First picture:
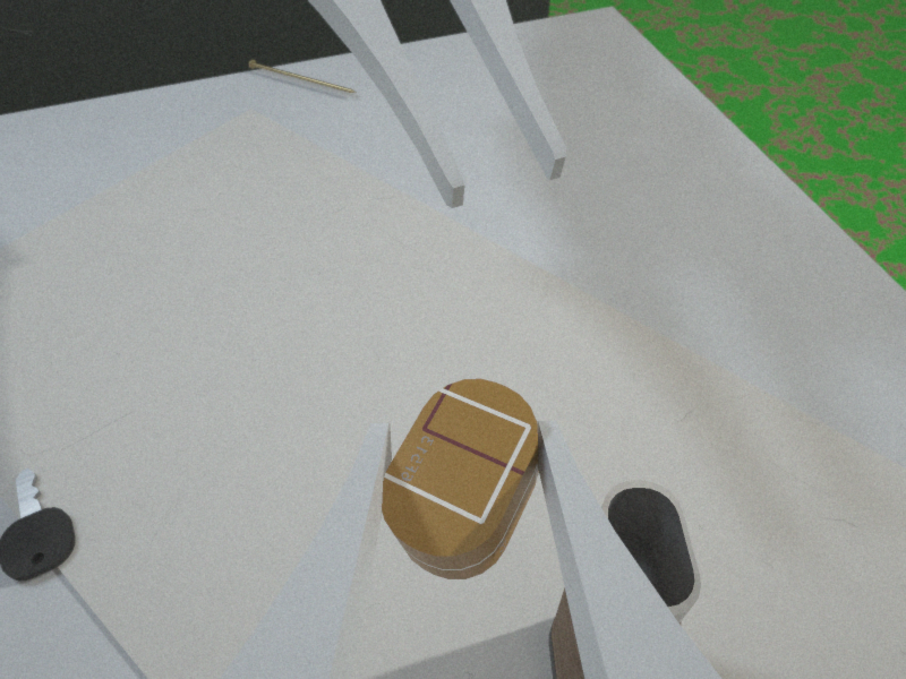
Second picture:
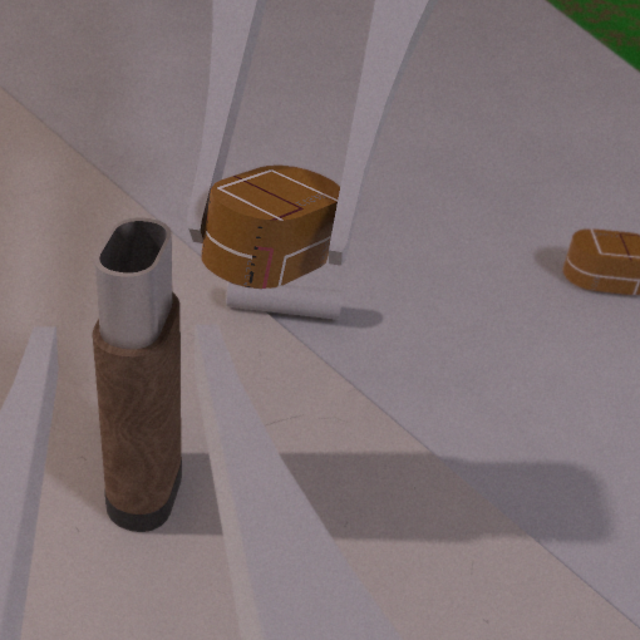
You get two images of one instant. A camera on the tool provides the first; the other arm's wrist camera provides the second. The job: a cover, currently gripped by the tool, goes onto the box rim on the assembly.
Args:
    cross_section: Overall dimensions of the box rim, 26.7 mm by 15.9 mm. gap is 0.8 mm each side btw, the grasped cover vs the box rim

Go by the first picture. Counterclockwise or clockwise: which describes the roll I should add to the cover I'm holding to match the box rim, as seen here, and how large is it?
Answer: Counterclockwise, 30°.

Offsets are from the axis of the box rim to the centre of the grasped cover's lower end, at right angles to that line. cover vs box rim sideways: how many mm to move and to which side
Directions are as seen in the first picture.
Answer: 34.7 mm, right

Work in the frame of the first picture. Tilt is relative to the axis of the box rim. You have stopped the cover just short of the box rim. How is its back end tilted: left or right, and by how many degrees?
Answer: Left, 3°

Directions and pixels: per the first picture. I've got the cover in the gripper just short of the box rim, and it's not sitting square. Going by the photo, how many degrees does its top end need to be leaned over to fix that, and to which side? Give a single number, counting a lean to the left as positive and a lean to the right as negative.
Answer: -3°

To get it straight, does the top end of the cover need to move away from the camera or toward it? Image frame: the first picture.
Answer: Away

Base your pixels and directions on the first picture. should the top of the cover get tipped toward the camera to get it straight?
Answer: no

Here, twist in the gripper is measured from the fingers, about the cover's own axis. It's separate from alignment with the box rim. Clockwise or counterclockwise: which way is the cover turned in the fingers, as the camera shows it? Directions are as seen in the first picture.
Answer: clockwise

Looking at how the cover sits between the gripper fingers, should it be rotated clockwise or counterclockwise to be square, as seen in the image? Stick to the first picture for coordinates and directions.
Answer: Counterclockwise

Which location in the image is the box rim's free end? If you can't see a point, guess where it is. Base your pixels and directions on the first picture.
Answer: [649, 543]

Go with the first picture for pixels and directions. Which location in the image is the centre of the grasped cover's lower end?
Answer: [469, 493]

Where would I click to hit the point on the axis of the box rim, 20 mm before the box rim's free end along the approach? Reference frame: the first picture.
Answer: [674, 497]

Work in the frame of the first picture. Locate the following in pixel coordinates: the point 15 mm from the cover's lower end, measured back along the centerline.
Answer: [460, 464]

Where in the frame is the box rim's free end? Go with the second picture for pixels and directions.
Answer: [133, 245]

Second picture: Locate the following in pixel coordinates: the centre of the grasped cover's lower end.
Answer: [264, 256]

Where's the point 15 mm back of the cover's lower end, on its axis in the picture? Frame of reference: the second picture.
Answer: [276, 197]

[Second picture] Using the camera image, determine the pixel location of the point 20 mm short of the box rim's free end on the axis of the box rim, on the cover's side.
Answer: [130, 176]

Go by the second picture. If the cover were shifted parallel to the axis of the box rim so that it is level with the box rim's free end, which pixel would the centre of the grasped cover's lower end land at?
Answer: [263, 284]

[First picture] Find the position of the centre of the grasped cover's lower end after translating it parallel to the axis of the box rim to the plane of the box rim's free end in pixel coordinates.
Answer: [469, 512]

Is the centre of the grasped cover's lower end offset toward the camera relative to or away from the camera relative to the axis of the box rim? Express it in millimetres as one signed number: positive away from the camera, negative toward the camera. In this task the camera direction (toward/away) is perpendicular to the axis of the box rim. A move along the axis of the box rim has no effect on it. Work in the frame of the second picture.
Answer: -15.8

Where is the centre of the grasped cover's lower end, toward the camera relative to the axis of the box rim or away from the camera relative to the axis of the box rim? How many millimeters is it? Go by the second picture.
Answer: Toward, 15.8 mm

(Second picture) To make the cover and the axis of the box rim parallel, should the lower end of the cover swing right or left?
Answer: Right

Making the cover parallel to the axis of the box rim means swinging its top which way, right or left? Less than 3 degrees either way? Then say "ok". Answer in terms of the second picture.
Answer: Left
